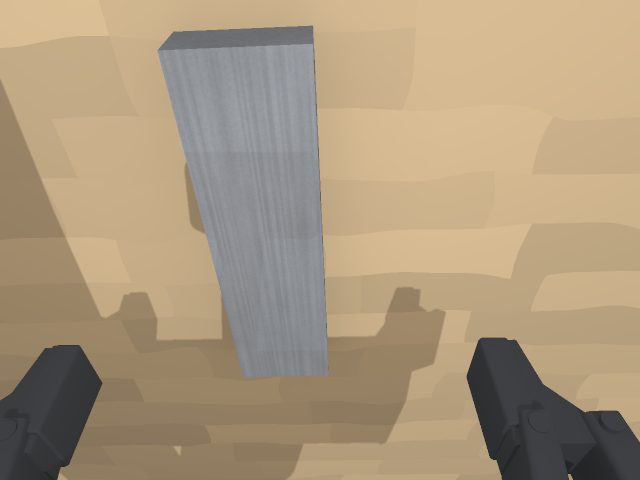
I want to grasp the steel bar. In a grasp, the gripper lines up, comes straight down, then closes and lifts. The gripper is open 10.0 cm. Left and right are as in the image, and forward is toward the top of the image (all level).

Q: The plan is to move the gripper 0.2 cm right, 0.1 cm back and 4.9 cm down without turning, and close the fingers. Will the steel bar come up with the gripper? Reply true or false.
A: true

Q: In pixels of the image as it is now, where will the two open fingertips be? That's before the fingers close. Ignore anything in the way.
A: (152, 246) and (439, 240)

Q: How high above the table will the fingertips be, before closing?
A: 1.2 cm

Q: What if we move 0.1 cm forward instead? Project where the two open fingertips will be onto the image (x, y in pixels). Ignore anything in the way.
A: (92, 363) and (471, 356)

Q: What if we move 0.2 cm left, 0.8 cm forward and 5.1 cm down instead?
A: (136, 221) and (429, 216)
